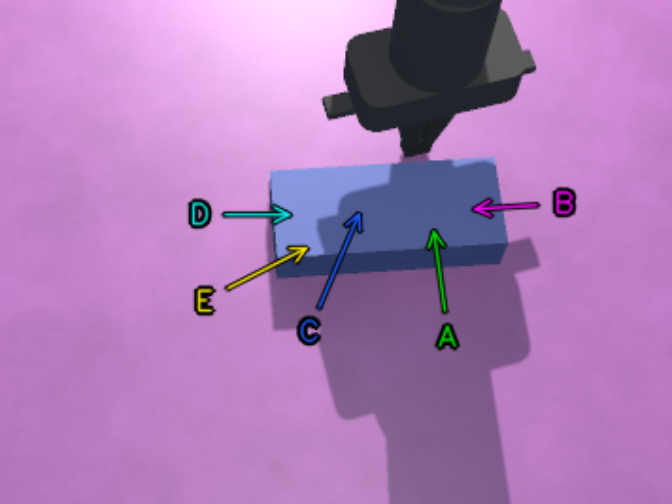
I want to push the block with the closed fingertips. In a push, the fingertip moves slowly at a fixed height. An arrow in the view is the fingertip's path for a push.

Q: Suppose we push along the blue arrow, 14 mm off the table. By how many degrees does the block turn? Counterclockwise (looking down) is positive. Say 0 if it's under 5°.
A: -20
